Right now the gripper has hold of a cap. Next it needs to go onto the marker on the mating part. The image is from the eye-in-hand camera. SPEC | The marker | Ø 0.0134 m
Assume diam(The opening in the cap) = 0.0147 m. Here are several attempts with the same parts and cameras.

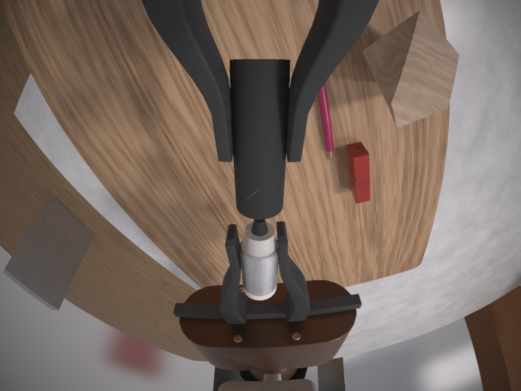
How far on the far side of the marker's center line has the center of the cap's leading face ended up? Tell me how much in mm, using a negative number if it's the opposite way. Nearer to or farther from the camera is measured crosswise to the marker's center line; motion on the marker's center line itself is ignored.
0.0

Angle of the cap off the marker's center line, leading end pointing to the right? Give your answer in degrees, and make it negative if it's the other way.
0
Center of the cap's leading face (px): (259, 205)
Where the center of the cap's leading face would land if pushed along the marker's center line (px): (259, 219)

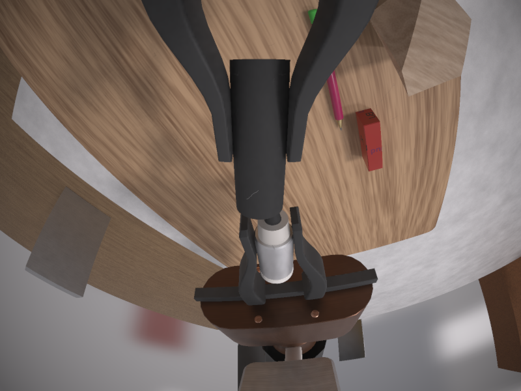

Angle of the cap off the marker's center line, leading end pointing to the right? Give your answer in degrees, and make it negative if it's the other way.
-6
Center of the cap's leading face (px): (259, 205)
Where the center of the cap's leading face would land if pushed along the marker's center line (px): (260, 209)

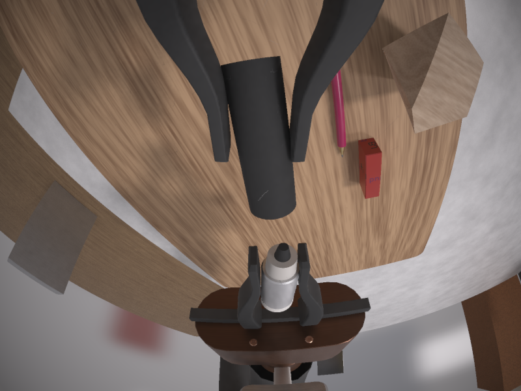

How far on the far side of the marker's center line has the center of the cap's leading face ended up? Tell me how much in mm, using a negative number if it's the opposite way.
8.2

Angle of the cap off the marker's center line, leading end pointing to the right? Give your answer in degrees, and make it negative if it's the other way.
9
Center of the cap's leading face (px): (273, 205)
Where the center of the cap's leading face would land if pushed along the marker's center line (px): (271, 229)

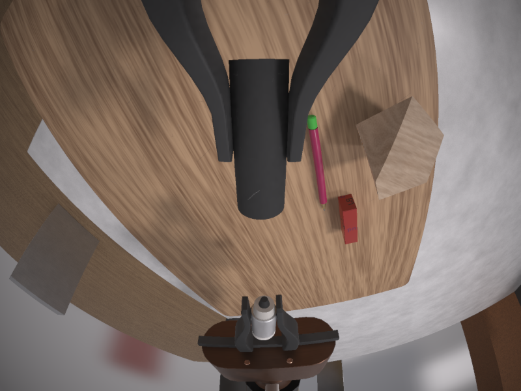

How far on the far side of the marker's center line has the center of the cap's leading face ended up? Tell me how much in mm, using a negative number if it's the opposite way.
-2.7

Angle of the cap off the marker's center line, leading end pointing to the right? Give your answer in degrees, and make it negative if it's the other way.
1
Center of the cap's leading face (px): (260, 205)
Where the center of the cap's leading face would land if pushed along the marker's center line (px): (260, 303)
